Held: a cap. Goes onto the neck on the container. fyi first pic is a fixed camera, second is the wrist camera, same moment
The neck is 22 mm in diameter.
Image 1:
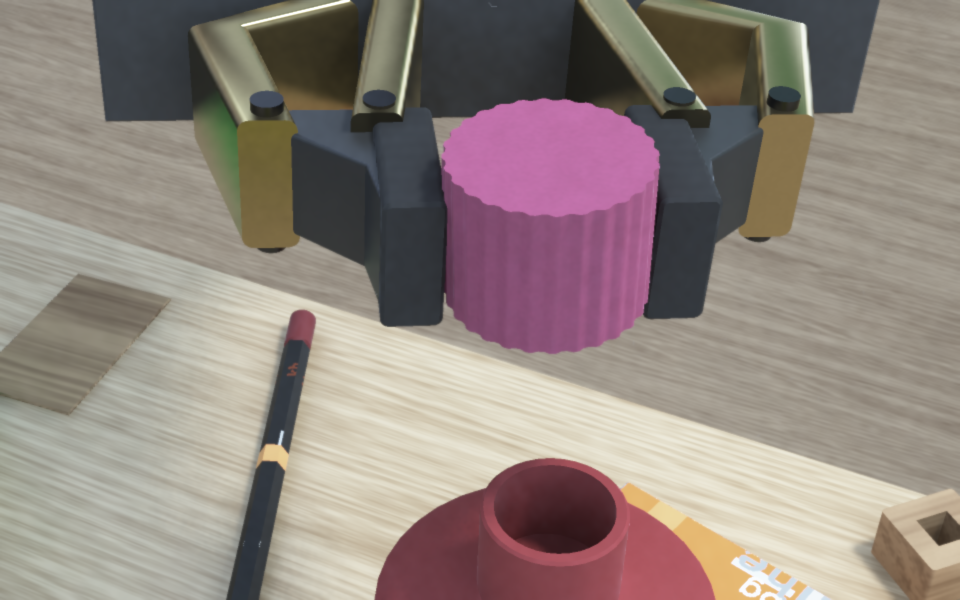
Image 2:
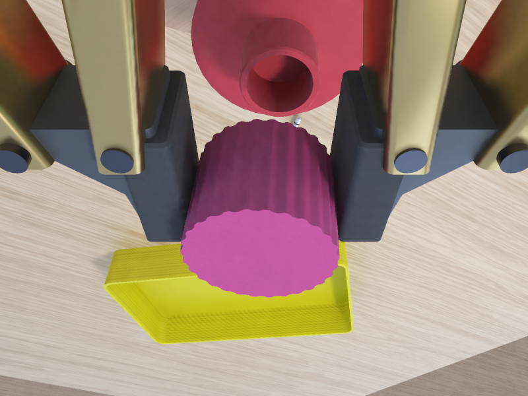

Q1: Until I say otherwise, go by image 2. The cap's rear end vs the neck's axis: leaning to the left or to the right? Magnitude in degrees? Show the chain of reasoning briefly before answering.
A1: Leading end at (266, 171)
20 mm back along its center line: (259, 254)
If it were straight, that would be at (263, 254)
The difference has a component of 4.1 px to the left
At about 5.78 px/mm, that's 4.1 / 5.78 = 0.7 mm
Its rear end leans asin(0.7 / 20) = 2° that way, so its leading end points to the right
Answer: left, 2°

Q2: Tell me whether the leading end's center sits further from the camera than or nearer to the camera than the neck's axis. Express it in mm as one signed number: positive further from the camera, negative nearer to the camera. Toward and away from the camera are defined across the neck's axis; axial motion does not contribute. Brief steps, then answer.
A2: Image 2: leading end at (266, 171), neck at (279, 85)
Image 1: leading end at (545, 288), neck at (555, 508)
Let g be the gap along the axis, d the offset away from image 2's camera, and s the offset to the right in image 2
s ≈ -3.0 mm
In image 2 it looks 17.0 mm out along the axis: 0.56 g + 0.83 d + 0.02 s = 17.0
In image 1 it looks 28.7 mm out along the axis: 0.7 g - 0.69 d + 0.16 s = 28.7
Solving: g = 37.2 mm, d = -4.5 mm
Answer: -4.5

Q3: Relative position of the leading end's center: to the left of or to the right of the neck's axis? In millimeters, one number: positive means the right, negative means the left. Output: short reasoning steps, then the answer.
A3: Leading end at (266, 171), neck at (279, 85)
Gap along the axis ≈ 37.1 mm
Pushed straight on, it lands at (268, 70)
Its miss has a component of 11.2 px to the left
Scale that way ≈ 3.77 px/mm
Offset = 11.2 / 3.77 = 3.0 mm
Answer: -3.0
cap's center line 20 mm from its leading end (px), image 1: (550, 161)
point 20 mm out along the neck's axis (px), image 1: (564, 405)
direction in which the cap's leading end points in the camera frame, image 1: [0.00, 0.79, 0.62]
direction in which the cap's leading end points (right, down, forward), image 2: [0.06, -0.76, 0.65]
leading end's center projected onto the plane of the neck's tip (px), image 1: (530, 487)

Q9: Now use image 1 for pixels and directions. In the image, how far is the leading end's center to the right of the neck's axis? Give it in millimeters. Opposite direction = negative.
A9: -3.9

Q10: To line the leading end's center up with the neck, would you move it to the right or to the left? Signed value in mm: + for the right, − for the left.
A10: 3.9
